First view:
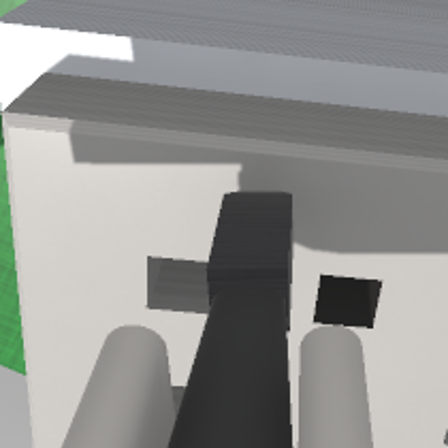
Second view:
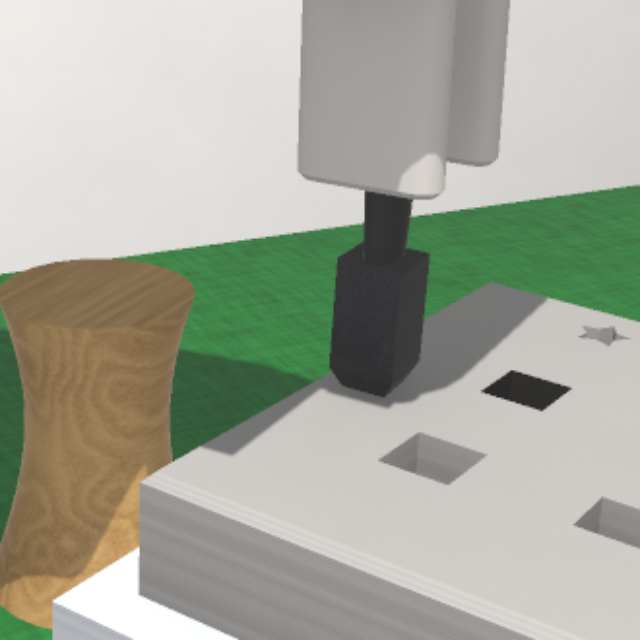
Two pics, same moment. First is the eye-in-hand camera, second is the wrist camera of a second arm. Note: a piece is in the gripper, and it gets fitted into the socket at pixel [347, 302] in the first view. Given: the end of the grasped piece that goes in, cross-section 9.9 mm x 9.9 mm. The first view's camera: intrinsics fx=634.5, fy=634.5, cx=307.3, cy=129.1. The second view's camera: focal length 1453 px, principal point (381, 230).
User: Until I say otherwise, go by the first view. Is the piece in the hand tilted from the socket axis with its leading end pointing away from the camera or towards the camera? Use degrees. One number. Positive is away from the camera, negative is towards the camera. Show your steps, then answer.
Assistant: If it were straight, the piece would be seen about 33° from end-on
It's seen about 34° from end-on
Its back end leans 34 - 33 = 1° away from the camera, so its leading end points towards the camera
So: -1

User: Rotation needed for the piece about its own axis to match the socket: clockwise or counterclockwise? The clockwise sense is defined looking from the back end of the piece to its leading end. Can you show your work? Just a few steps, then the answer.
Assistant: Across its leading end, its midline runs from (238, 210) to (283, 210)
Matched to the socket, that would run from (238, 207) to (282, 212)
So it's rolled about 7° counterclockwise
So: clockwise

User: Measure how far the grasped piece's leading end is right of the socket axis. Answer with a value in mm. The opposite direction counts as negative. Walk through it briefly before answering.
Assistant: Leading end at (260, 210), socket at (347, 302)
Gap along the axis ≈ 1.6 mm
Pushed straight in, it lands at (261, 204)
Its miss has a component of 86.3 px left
Scale that way ≈ 6.24 px/mm
Offset = 86.3 / 6.24 = 13.8 mm
So: -13.8

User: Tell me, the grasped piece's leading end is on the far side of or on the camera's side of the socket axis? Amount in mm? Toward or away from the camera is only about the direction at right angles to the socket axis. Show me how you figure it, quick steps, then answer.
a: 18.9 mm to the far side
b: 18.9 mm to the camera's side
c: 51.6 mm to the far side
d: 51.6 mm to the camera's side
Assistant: The first view: leading end at (260, 210), socket at (347, 302)
The second view: leading end at (373, 383), socket at (526, 389)
Let g be the gap along the axis, d the offset away from the first view's camera, and s the offset to the right in the first view
s ≈ -13.8 mm
In the first view it looks -14.2 mm out along the axis: 0.65 g + 0.75 d + 0.07 s = -14.2
In the second view it looks -1.6 mm out along the axis: 0.91 g - 0.13 d + 0.39 s = -1.6
Solving: g = 1.5 mm, d = -18.9 mm
So: b
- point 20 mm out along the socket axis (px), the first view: (354, 399)
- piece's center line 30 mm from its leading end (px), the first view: (241, 364)
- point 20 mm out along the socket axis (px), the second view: (539, 264)
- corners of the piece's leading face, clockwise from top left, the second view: (342, 385), (362, 369), (403, 381), (384, 397)
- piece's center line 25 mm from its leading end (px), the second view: (387, 221)
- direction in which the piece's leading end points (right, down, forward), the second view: [-0.08, 0.94, 0.33]
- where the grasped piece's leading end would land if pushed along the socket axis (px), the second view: (372, 393)
